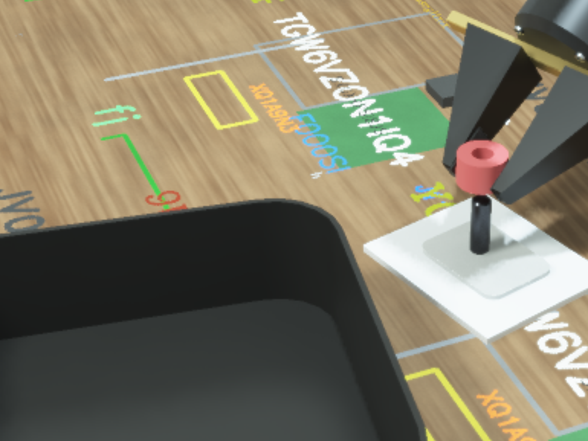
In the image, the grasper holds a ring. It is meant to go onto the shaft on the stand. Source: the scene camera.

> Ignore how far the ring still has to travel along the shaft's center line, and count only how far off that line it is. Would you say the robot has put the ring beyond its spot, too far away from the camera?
Yes

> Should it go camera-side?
Yes.

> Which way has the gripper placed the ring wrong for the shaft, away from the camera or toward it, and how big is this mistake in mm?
Away from the camera, 2.9 mm.
